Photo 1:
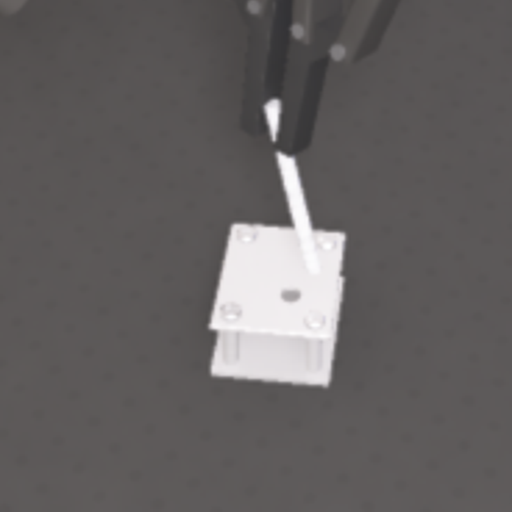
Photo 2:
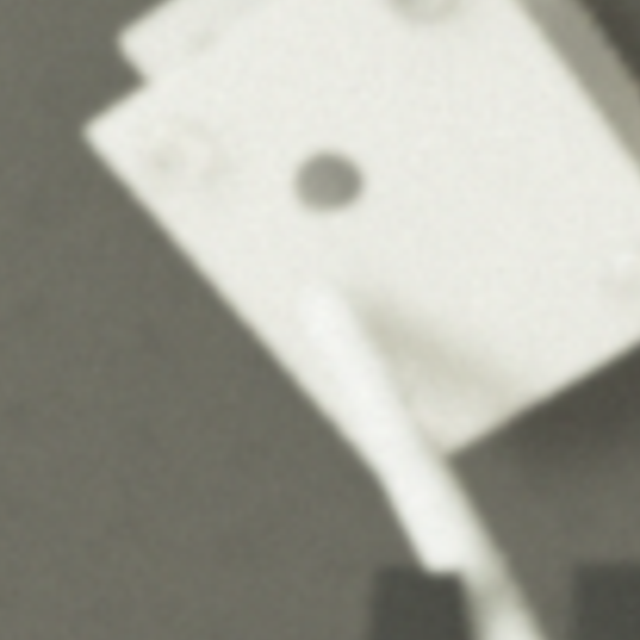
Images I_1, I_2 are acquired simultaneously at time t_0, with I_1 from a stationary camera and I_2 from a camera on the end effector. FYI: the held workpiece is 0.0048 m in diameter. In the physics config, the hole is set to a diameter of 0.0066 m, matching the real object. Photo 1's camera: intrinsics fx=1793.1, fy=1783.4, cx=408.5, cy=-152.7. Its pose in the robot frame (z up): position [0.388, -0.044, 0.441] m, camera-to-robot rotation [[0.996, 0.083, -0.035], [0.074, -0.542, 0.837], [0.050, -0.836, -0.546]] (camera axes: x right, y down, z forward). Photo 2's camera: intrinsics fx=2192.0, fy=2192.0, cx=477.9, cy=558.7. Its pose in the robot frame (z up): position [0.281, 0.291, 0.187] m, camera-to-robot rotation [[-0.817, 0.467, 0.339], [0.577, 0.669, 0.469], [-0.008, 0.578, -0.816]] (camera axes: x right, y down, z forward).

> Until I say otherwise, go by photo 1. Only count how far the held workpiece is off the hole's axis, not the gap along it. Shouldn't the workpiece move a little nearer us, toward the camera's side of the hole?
Yes
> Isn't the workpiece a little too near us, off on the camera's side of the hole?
No
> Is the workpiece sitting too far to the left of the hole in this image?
No
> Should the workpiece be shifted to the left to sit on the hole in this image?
Yes
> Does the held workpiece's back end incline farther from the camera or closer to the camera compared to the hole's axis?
Farther
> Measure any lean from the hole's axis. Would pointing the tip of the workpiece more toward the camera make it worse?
Yes
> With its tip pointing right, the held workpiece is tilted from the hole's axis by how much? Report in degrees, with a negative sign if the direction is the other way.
13
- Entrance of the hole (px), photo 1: [290, 294]
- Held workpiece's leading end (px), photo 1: [313, 269]
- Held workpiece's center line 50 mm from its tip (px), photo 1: [280, 136]
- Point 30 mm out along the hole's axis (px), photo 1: [291, 226]
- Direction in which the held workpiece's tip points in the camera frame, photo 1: [0.19, 0.91, 0.36]
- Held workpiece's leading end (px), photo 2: [327, 306]
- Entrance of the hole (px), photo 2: [329, 185]
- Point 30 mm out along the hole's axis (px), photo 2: [305, 355]
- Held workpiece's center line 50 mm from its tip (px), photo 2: [499, 628]
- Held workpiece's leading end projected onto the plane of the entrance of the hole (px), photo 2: [330, 289]
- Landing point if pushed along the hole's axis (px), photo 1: [313, 276]
